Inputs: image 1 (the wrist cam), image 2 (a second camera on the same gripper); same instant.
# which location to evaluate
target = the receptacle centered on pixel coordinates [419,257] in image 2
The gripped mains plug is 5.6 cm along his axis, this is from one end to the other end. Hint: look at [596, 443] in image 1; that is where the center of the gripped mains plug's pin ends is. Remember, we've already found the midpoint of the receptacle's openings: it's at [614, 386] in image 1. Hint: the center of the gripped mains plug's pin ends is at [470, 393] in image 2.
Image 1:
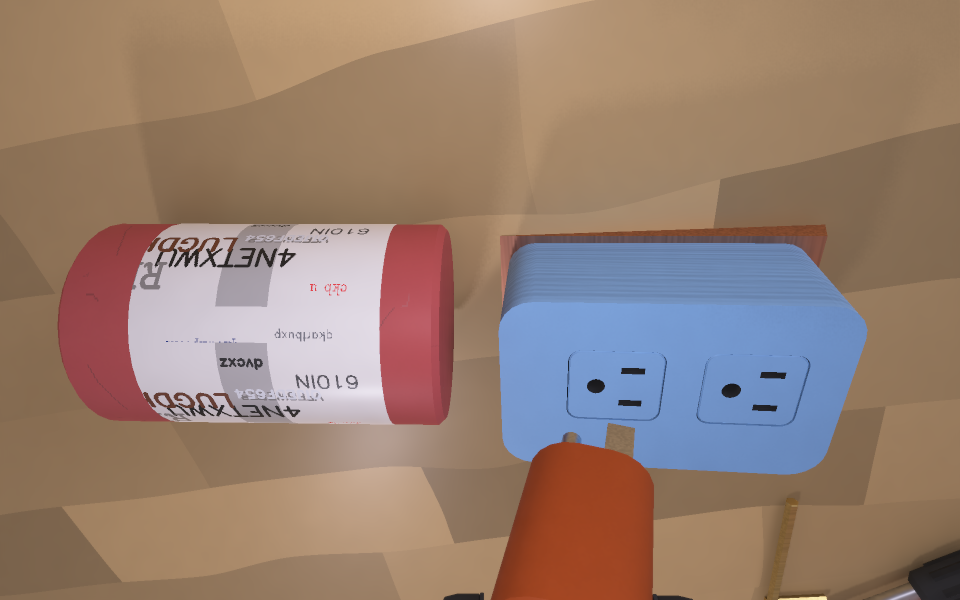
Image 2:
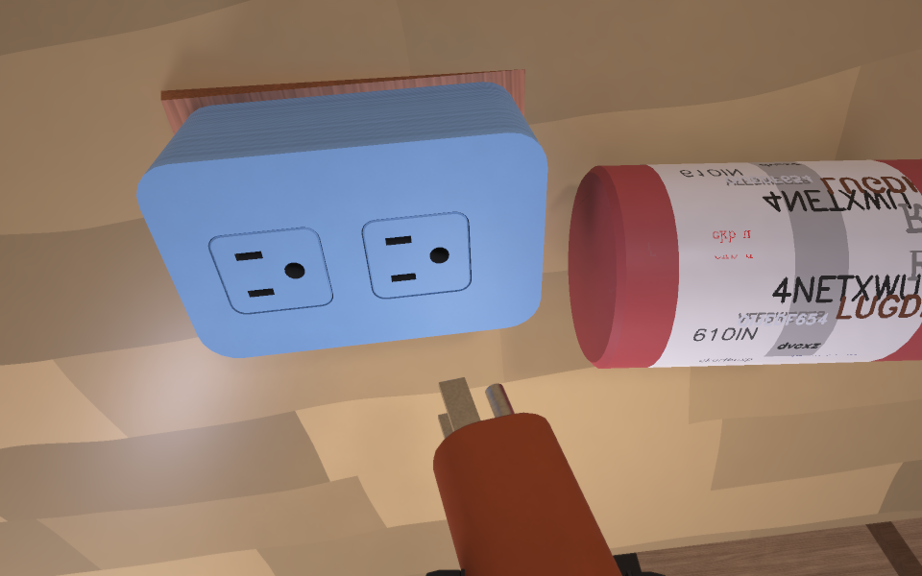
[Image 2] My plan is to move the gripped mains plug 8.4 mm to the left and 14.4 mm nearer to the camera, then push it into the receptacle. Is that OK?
Not yet. Swing the gripped mains plug's back end 9° to the left and 6° nearer to the camera, pivoting on its leading end. Roll it 4° anticlockwise, as seen from its back end. Then make that move, and push it straight in.
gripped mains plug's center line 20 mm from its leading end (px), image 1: [587, 501]
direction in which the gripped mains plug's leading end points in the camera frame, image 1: [0.28, -0.41, 0.87]
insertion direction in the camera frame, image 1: [0.12, -0.50, 0.86]
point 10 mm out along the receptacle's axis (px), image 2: [421, 278]
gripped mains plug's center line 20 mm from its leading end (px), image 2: [497, 464]
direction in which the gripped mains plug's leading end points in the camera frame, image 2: [-0.27, -0.65, 0.71]
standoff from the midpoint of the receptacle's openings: 40.5 mm
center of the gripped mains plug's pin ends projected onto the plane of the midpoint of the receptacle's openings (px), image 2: [453, 293]
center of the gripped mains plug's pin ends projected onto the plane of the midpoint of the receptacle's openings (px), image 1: [587, 349]

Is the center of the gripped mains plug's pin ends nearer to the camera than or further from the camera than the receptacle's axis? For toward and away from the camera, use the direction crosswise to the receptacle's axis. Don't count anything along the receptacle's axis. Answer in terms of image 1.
nearer
